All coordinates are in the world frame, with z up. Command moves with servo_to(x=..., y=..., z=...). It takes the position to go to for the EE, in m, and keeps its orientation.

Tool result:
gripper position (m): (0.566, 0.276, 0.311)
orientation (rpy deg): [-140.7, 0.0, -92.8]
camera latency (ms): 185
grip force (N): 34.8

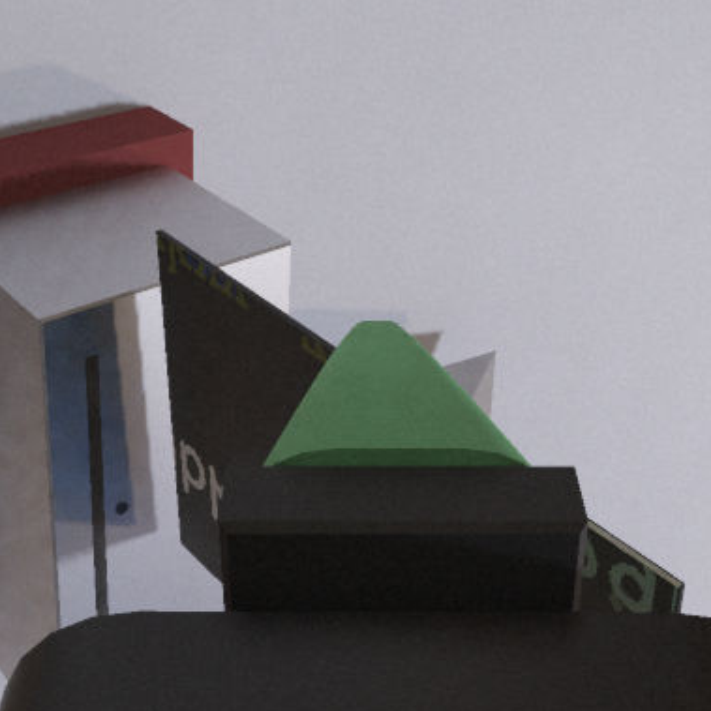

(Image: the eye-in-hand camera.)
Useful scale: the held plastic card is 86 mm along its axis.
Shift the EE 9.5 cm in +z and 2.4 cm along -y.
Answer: servo_to(x=0.566, y=0.252, z=0.406)
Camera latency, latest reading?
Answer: 185 ms
